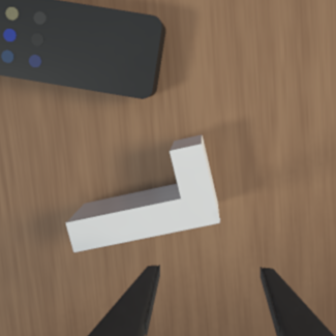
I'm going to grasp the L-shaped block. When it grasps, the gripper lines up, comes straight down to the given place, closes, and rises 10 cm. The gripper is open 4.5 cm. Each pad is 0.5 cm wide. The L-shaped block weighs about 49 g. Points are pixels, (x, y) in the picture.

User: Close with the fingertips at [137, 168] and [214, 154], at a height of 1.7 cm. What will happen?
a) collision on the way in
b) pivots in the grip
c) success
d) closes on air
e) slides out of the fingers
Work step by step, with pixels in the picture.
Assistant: Way in: clear.
The fingers overlap it by 1.0 cm from their tips.
Width at the pads: 1.7 cm
Once gripped, the pads press on it about 5° from head-on.
Weight: about 49 g
Center of mass: [157, 200], 3.4 cm horizontally from the middle of where it's gripped
The pads can hold that.
Answer: c
